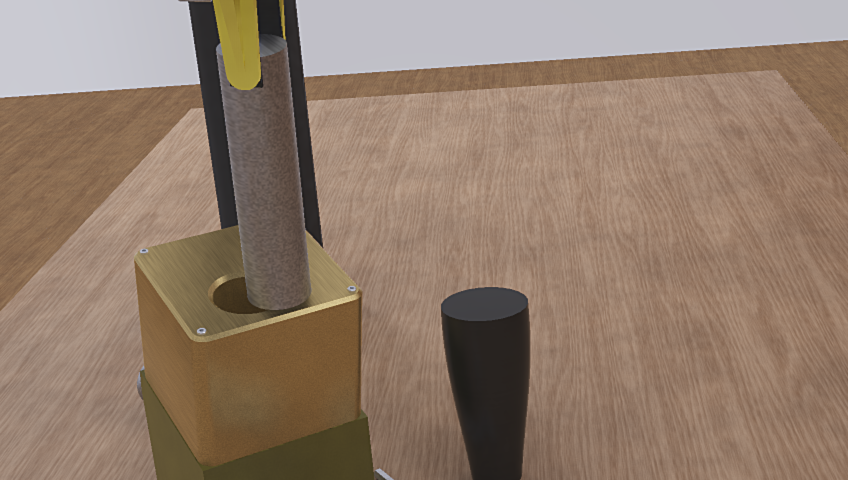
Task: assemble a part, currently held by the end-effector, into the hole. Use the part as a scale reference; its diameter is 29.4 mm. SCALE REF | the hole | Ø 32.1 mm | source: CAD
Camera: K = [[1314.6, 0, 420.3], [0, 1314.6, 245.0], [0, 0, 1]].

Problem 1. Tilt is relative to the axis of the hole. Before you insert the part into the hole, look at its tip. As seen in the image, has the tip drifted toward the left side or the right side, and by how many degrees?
The right side, 4 degrees

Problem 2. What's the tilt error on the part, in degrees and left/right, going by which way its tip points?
4° right

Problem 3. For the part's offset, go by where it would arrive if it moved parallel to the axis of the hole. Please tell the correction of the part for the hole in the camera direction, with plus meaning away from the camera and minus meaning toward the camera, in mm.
+4.3 mm

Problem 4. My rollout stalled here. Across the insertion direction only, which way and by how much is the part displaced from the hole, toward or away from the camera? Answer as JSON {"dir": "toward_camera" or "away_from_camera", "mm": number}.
{"dir": "toward_camera", "mm": 4.3}

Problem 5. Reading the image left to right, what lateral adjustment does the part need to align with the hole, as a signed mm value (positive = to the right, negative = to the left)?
-14.7 mm

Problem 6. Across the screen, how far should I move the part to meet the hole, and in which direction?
14.7 mm to the left

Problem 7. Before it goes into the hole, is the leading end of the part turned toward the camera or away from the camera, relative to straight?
toward
